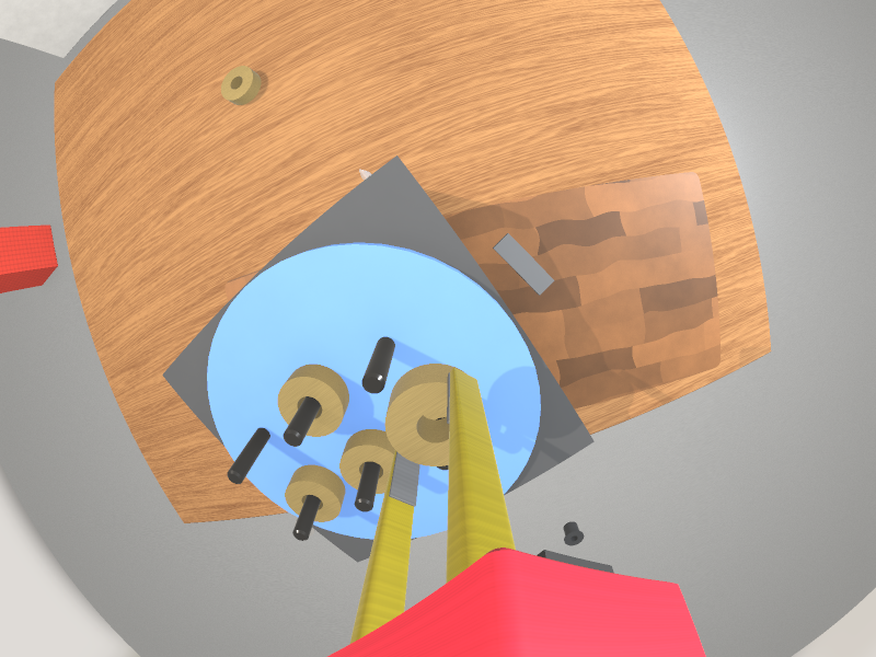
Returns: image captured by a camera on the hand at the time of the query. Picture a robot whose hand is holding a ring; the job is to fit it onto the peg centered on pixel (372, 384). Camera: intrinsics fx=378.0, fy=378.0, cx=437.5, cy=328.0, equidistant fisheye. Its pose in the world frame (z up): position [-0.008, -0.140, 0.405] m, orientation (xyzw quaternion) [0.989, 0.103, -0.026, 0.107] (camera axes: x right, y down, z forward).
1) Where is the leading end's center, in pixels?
[435, 405]
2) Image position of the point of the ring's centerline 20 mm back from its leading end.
[435, 425]
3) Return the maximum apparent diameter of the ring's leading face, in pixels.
92 px
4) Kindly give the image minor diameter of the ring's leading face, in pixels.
79 px
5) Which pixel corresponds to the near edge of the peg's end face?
[373, 377]
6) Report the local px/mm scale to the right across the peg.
1.9
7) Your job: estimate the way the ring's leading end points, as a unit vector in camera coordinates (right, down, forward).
[-0.01, -0.32, 0.95]
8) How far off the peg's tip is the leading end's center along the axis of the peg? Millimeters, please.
6.2 mm
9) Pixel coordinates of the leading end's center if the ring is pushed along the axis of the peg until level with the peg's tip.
[435, 399]
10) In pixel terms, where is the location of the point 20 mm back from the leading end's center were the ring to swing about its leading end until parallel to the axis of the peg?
[435, 425]
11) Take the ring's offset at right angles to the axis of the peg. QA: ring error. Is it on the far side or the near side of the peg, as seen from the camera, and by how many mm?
Far side, 3.0 mm
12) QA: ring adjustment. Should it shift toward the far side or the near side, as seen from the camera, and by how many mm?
Near side, 3.0 mm
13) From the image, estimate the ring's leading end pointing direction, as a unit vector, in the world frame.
[-0.10, 0.10, -0.99]
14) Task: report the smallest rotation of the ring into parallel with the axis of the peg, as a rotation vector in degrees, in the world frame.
[0, 0, 0]
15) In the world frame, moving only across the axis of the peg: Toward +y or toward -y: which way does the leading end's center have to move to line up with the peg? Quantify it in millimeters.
+y, 1.9 mm
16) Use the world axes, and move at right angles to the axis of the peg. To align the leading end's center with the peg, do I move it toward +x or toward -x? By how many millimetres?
-x, 34.5 mm
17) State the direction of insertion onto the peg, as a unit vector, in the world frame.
[-0.10, 0.10, -0.99]
